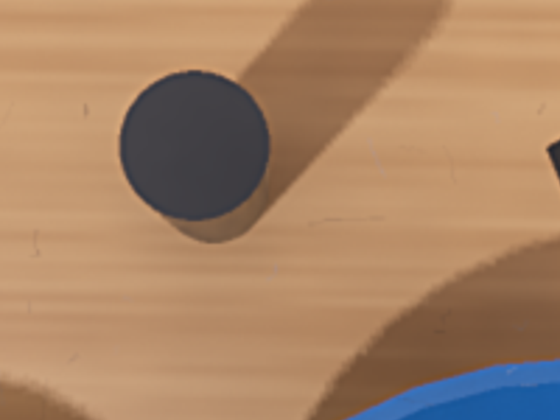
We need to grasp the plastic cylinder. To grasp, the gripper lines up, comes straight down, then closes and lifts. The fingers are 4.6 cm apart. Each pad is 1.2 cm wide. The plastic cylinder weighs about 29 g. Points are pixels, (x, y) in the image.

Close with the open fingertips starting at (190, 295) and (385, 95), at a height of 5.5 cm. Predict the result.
A finger catches its edge, and pushes it aside.
